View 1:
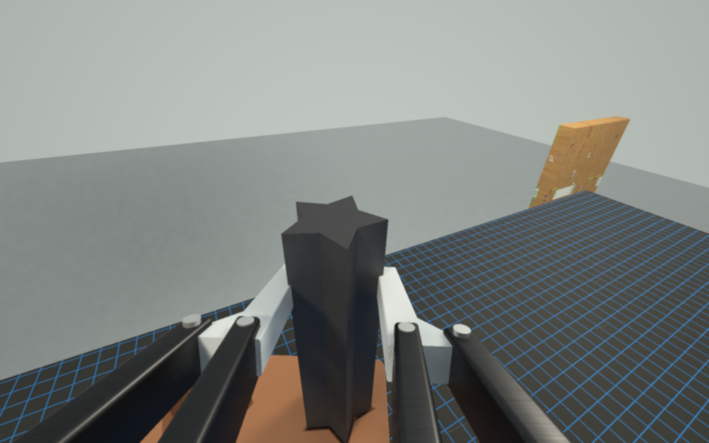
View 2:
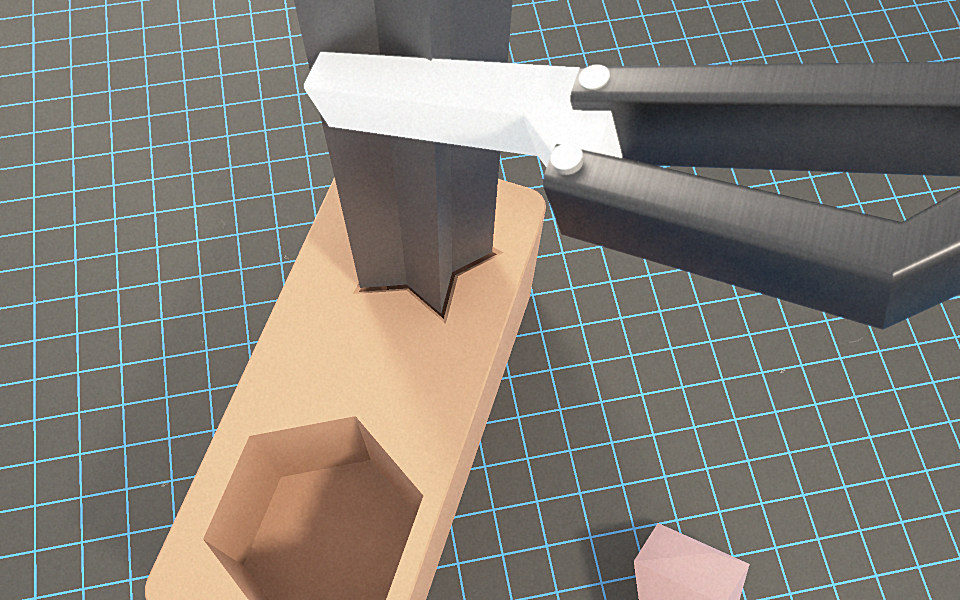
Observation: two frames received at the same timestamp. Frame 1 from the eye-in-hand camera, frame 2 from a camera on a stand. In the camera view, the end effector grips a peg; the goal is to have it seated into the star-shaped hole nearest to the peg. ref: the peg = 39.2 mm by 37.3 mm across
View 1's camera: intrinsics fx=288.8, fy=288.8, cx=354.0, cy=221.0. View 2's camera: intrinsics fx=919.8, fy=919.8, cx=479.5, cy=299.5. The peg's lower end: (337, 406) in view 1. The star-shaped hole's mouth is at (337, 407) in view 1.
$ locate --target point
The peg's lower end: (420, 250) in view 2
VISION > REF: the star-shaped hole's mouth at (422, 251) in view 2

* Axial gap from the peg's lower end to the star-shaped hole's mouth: 0.2 mm
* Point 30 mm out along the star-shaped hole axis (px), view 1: (336, 378)
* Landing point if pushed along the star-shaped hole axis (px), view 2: (420, 250)
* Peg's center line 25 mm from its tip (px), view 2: (417, 207)
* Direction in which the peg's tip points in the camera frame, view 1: [-0.02, 0.86, 0.51]
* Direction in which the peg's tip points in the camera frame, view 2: [-0.02, 0.40, 0.92]
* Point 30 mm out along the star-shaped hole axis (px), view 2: (418, 198)
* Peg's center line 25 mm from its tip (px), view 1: (337, 382)
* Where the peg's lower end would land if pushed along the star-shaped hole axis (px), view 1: (337, 406)

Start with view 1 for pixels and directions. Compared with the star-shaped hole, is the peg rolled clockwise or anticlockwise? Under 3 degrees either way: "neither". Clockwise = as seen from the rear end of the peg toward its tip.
neither
